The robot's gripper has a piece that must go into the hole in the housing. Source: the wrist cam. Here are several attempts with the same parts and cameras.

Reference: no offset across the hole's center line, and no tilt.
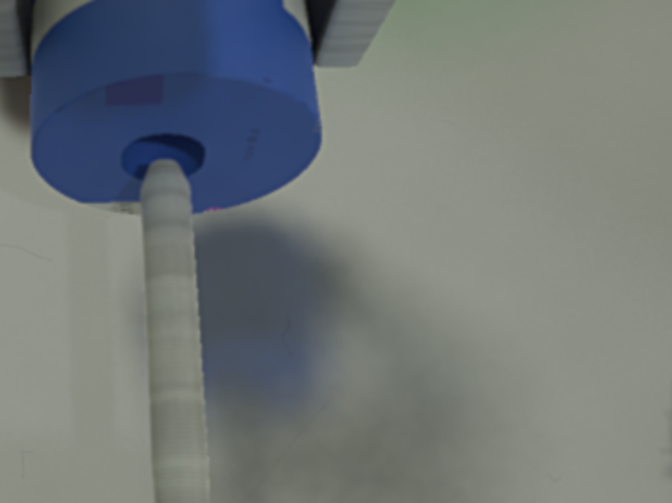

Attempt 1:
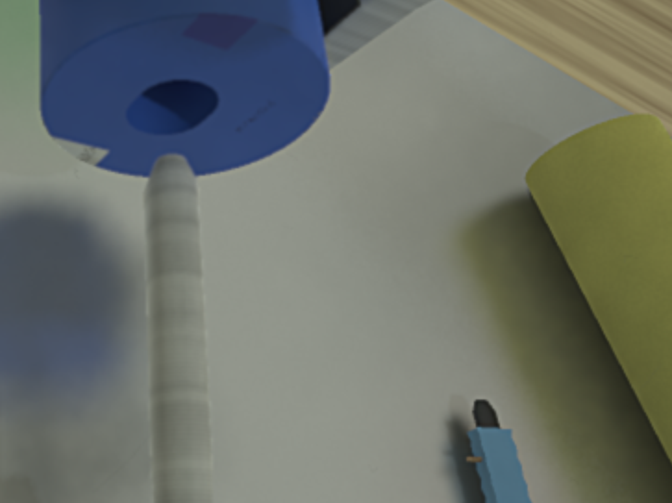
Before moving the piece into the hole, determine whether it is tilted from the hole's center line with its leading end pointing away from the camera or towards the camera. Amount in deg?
Towards, 3 degrees
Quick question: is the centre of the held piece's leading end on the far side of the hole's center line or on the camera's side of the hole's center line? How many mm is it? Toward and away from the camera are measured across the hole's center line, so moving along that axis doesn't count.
Far side, 1 mm
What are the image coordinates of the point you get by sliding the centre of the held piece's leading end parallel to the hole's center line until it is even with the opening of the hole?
(165, 114)

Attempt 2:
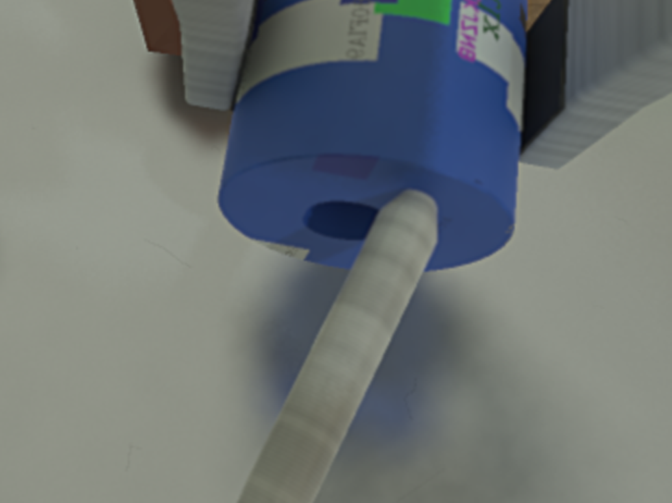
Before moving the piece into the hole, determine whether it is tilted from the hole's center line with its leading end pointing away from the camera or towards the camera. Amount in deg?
0 degrees
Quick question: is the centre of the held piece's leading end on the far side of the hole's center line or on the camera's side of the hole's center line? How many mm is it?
Camera's side, 13 mm
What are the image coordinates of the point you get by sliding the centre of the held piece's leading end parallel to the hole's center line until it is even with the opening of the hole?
(421, 191)

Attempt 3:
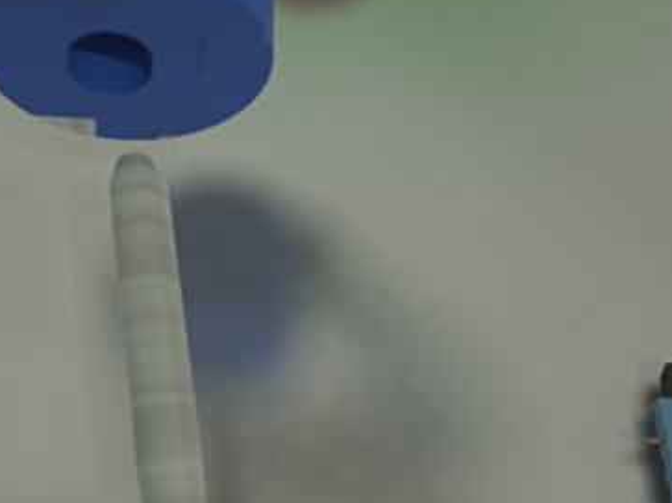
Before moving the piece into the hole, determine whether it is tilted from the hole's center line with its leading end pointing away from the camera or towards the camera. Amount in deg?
Towards, 5 degrees
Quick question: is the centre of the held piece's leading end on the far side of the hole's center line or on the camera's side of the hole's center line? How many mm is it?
Far side, 5 mm
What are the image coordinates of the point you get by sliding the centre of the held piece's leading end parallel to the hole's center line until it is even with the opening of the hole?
(140, 89)

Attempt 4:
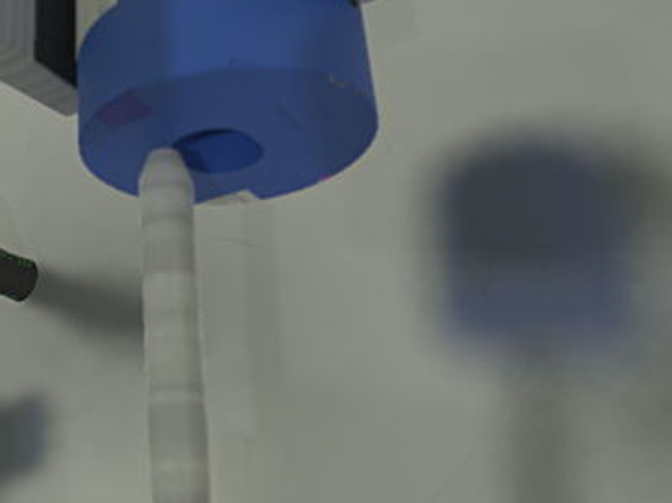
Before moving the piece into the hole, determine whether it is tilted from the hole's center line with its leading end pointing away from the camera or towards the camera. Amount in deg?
Towards, 2 degrees
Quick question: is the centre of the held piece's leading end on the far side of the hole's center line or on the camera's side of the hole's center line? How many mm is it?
Camera's side, 3 mm
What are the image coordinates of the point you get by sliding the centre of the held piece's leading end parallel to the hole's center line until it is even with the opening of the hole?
(164, 145)

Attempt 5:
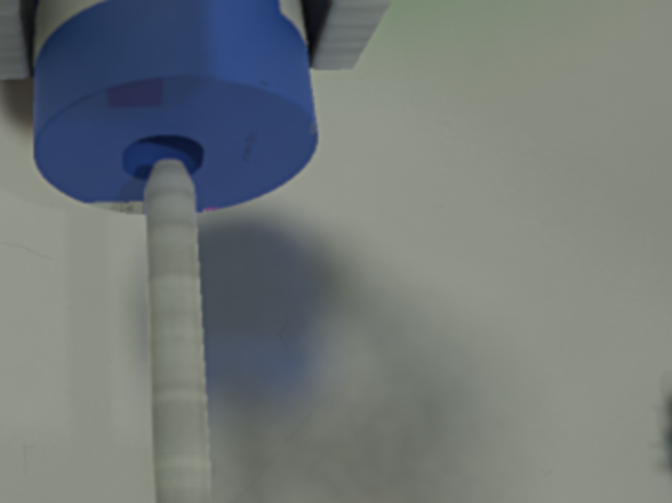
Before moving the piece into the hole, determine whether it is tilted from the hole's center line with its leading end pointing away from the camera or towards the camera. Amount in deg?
0 degrees
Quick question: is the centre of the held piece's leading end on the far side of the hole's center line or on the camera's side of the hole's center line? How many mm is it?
Camera's side, 3 mm
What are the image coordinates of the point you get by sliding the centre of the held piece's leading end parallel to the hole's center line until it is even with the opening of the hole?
(167, 150)

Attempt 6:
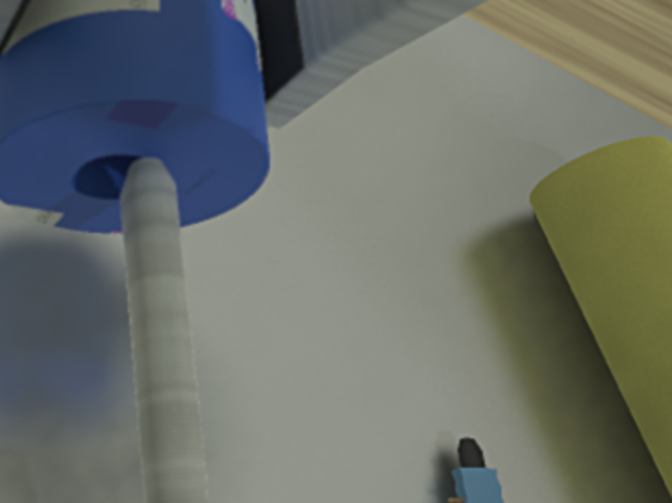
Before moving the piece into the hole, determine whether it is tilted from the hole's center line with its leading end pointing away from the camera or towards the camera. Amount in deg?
Towards, 1 degree
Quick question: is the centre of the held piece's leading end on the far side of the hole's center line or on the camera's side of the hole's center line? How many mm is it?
Camera's side, 4 mm
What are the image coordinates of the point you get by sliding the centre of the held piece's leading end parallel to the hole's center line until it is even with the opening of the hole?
(145, 165)

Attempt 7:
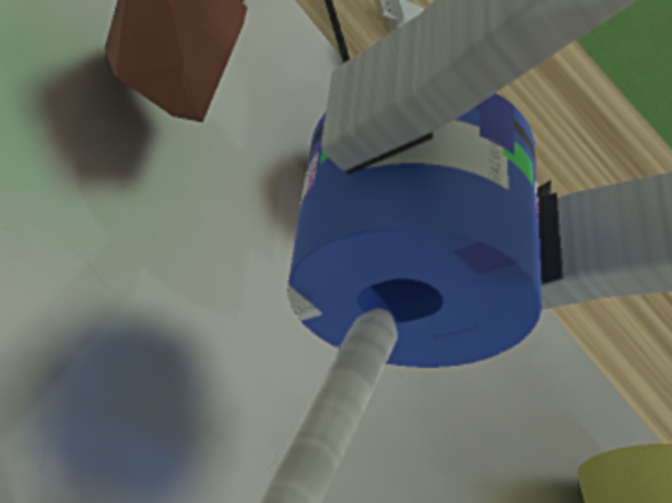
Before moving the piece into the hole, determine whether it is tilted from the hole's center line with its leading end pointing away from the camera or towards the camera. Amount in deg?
Away, 18 degrees
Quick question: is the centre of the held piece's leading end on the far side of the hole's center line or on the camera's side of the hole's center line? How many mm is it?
Camera's side, 3 mm
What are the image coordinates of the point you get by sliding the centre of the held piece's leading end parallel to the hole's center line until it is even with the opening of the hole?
(381, 288)
